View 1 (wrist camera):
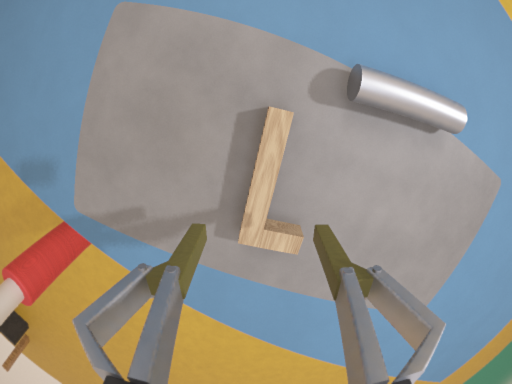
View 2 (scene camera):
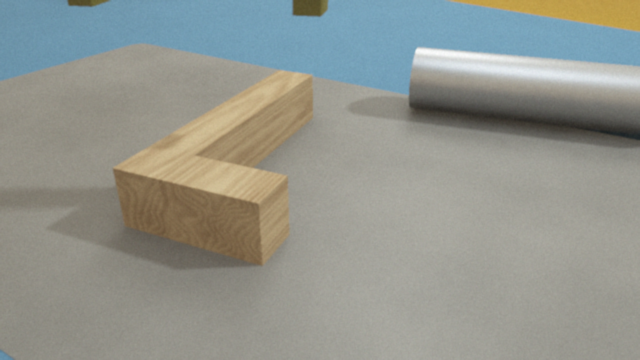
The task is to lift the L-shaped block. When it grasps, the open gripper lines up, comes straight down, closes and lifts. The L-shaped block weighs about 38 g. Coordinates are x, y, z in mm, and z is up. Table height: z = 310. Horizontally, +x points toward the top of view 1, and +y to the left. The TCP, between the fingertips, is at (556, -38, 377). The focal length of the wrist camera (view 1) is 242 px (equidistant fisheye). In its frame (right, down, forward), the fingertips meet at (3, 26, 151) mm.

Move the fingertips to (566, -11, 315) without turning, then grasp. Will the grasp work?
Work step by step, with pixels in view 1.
Open fingertips: (190, 187) and (269, 187)
Their height above the table: 5 mm
Way in: a finger hits the L-shaped block at (274, 187).
Answer: No

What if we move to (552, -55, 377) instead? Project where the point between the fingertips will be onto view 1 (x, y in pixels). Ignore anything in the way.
(286, 239)

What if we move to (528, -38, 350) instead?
(259, 247)

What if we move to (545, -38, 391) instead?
(259, 261)

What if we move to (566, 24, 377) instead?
(165, 217)
